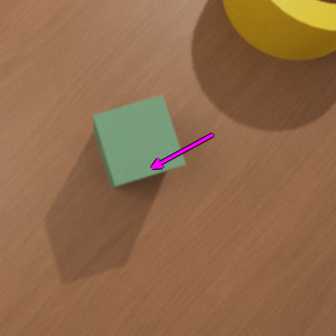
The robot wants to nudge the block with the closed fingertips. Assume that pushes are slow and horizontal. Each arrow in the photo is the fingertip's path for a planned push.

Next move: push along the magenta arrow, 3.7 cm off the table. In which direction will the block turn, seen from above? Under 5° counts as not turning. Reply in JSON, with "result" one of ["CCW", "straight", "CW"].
{"result": "CW"}
